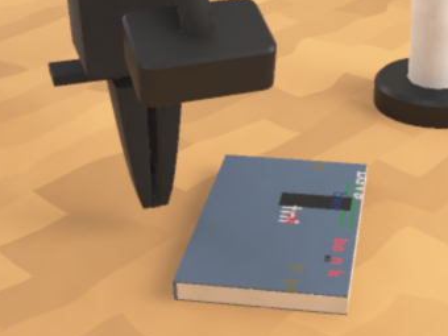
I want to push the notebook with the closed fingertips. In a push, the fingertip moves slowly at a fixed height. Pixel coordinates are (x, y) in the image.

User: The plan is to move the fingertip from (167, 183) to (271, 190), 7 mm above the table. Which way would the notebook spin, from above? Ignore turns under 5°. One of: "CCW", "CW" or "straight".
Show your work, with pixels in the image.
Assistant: In the image, it goes mostly right.
The center of mass is at (279, 225).
The push's line passes above the center of mass.
Pushing right, above the center of mass, turns it clockwise.
Answer: CW
